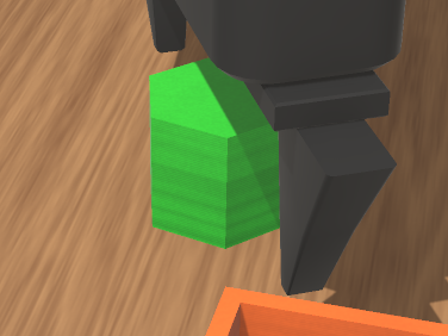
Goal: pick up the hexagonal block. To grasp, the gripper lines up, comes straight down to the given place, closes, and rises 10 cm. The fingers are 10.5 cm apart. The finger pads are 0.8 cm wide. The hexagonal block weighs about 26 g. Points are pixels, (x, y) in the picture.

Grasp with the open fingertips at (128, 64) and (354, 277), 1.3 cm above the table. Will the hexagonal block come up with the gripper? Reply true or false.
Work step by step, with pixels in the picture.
Way in: clear.
The fingers overlap it by 1.7 cm from their tips.
Width at the pads: 3.3 cm
Once gripped, the pads press on it head-on.
Weight: about 26 g
Center of mass: (220, 149), 0.1 cm horizontally from the middle of where it's gripped
The pads can hold that.
Answer: true
